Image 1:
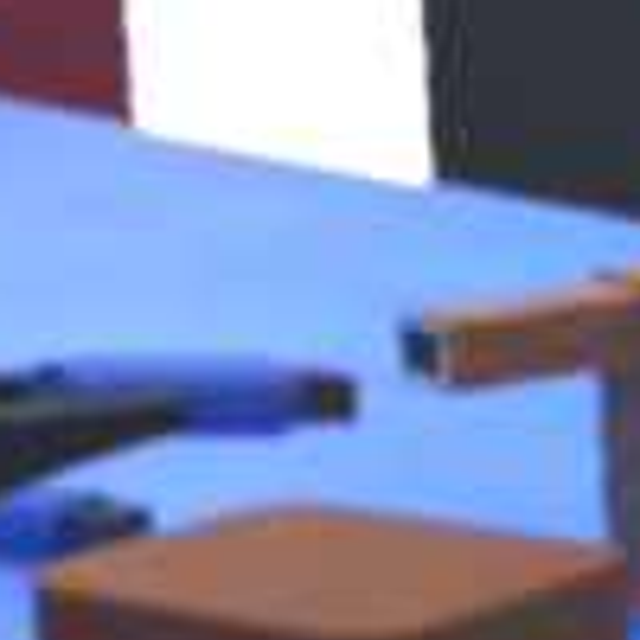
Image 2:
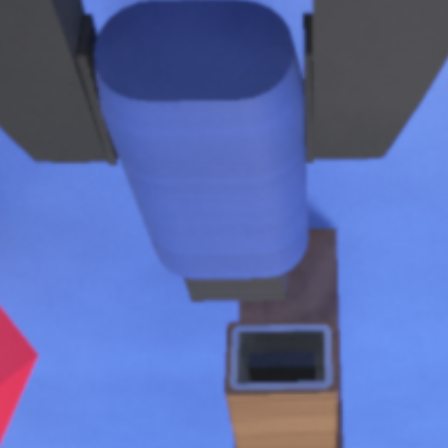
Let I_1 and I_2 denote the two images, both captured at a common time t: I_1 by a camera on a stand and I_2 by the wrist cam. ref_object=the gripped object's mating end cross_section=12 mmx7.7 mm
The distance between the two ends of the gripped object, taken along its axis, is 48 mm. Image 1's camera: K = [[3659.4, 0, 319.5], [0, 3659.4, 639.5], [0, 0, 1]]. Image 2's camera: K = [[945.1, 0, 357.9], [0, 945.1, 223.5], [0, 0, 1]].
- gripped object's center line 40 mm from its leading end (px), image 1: (101, 398)
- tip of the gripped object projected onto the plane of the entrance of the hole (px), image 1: (438, 379)
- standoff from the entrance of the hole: 17.0 mm
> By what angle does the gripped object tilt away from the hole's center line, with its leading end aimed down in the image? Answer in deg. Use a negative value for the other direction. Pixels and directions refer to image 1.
8
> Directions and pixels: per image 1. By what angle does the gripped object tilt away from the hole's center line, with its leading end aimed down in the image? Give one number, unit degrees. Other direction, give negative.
8
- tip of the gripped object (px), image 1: (340, 395)
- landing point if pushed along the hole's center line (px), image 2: (247, 334)
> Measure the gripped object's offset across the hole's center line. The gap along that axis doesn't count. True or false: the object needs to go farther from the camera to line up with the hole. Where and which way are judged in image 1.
True
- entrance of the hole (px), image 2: (281, 356)
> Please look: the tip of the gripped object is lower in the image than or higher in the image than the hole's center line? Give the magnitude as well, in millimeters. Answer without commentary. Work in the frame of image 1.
lower, 4.5 mm
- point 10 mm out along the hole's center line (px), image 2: (278, 323)
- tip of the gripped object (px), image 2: (239, 274)
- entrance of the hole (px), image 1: (422, 353)
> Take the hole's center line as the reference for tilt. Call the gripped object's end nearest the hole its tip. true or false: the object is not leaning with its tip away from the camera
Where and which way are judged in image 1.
false
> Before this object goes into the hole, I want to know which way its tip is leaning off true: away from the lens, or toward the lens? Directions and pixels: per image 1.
Away from the lens
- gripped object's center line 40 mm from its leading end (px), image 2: (205, 102)
